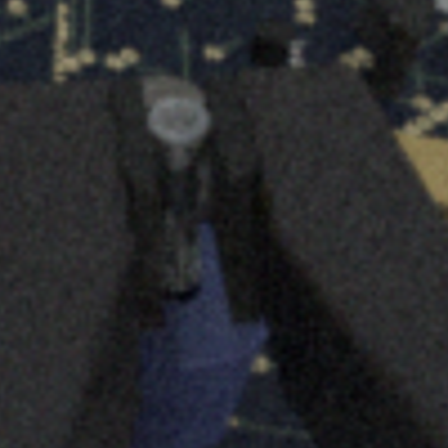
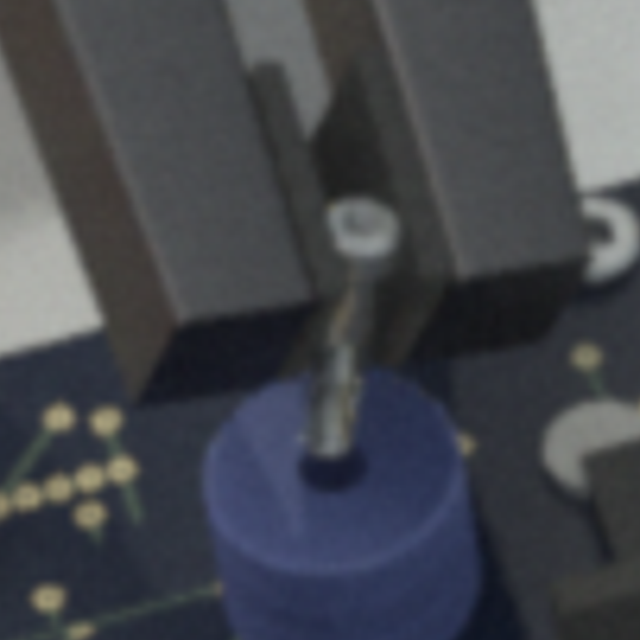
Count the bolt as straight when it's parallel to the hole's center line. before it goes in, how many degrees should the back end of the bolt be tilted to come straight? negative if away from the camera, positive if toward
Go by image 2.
+8°
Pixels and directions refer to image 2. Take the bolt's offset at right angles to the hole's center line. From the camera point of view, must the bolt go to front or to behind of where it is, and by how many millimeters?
To front, 0.7 mm
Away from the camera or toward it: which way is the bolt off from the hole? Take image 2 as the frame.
away
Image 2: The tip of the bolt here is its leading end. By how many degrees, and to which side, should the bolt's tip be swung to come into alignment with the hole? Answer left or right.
14 degrees, right
